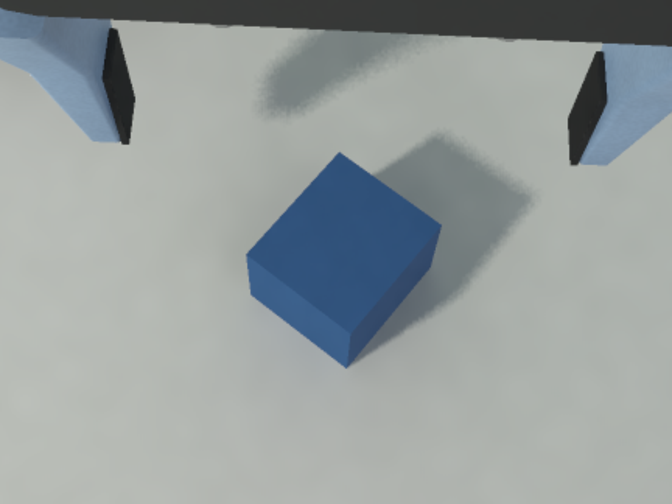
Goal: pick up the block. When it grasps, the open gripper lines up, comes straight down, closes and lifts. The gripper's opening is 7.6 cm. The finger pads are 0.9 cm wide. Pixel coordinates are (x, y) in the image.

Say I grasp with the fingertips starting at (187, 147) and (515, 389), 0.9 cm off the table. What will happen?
It's held firmly, and lifts cleanly.
